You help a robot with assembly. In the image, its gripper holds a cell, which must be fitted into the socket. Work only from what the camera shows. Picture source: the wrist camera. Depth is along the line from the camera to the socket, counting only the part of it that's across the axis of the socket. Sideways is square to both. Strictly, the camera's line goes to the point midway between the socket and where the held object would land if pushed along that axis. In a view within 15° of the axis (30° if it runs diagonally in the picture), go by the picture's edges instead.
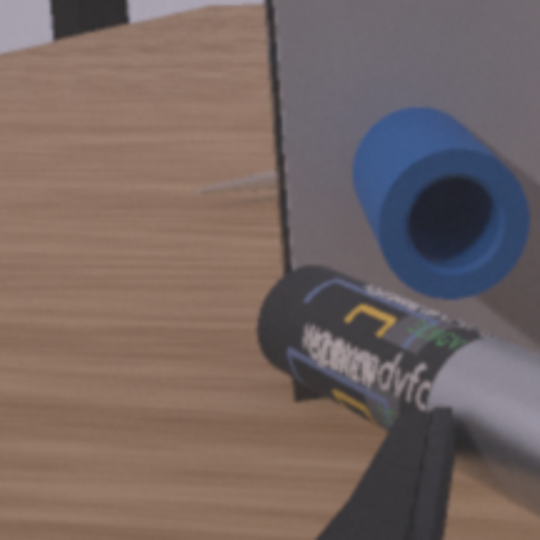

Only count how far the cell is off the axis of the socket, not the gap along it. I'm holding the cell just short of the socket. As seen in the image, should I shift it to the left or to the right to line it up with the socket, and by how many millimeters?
To the right, 19 mm
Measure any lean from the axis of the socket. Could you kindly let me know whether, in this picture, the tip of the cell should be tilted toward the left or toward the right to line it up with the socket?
The tip should be tilted toward the right.
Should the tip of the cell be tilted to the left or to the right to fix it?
The tip should be tilted to the right.
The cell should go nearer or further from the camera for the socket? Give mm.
Further, 13 mm.
